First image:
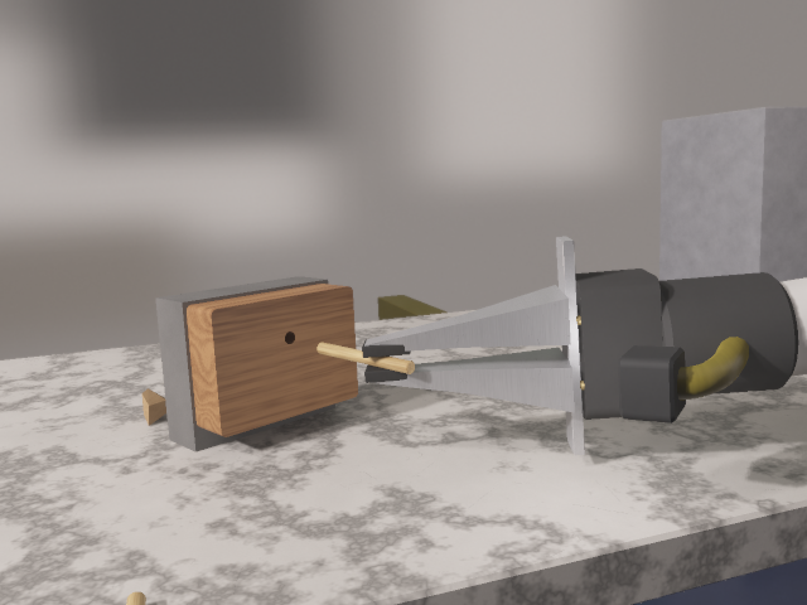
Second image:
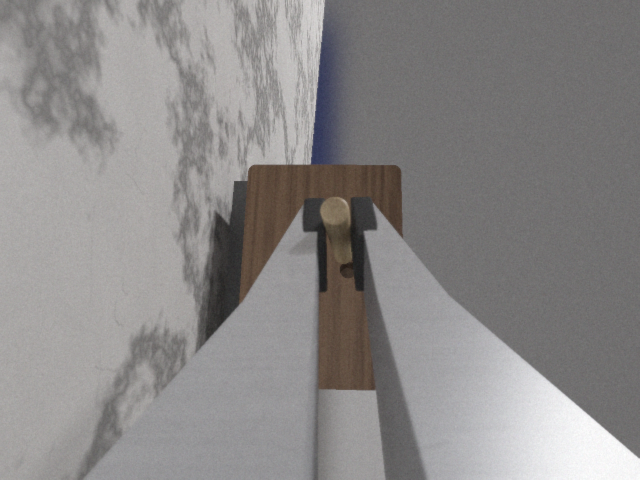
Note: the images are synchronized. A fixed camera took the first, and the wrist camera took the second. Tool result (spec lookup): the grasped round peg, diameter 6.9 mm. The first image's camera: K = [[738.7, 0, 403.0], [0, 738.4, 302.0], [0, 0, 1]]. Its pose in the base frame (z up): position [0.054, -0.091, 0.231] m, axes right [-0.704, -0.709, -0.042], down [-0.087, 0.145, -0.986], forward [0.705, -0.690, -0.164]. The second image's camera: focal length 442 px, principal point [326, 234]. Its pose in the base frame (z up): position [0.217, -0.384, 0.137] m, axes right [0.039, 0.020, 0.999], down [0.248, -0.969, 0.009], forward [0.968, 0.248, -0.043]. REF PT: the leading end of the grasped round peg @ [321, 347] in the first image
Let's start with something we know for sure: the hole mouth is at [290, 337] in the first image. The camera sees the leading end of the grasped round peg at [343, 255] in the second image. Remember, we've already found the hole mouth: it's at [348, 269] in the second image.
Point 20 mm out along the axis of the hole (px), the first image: [310, 342]
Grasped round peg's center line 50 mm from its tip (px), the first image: [383, 361]
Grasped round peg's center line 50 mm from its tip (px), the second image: [338, 228]
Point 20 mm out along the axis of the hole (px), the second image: [348, 261]
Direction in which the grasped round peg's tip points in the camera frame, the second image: [0.07, 0.20, 0.98]
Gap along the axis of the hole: 30 mm
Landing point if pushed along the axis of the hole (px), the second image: [343, 268]
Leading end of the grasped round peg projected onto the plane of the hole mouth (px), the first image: [289, 341]
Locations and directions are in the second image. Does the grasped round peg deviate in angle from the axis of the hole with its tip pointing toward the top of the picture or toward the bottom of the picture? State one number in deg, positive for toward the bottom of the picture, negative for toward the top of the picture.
-3
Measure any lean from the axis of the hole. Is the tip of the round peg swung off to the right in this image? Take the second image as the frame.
Yes.
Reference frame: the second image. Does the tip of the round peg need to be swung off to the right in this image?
No.
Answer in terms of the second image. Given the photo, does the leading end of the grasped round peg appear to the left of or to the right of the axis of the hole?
Left
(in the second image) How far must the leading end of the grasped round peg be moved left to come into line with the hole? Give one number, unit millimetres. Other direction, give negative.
-2
